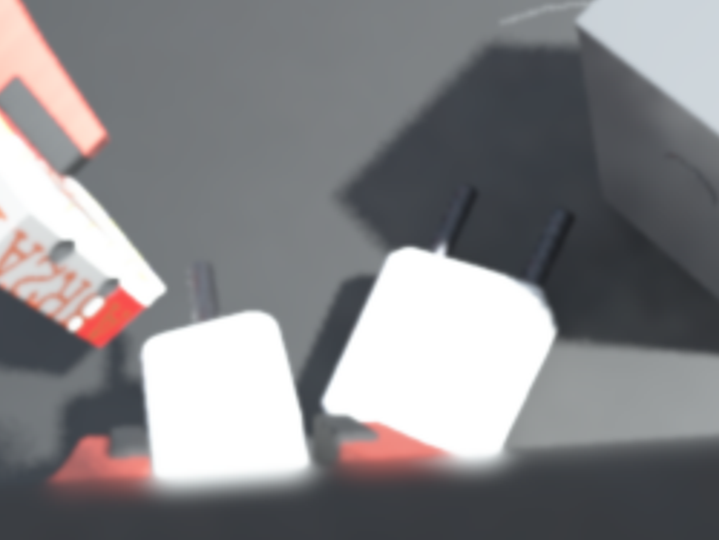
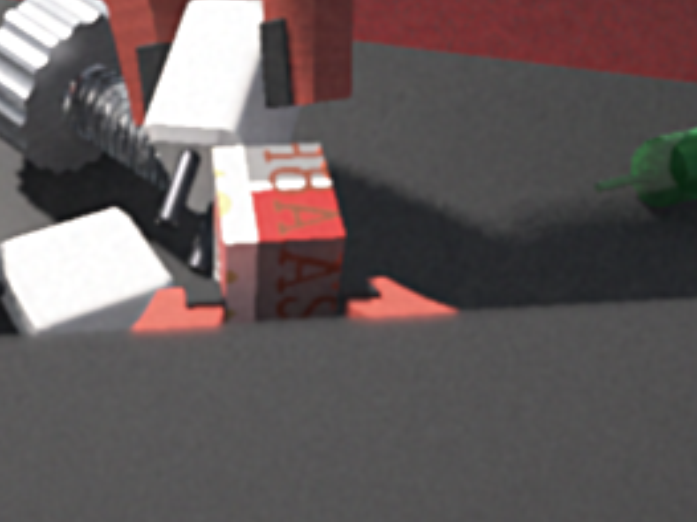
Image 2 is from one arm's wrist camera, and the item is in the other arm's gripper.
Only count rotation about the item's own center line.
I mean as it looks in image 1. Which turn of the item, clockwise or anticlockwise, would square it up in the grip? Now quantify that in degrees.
15 degrees clockwise
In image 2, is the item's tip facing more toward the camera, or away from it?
Toward
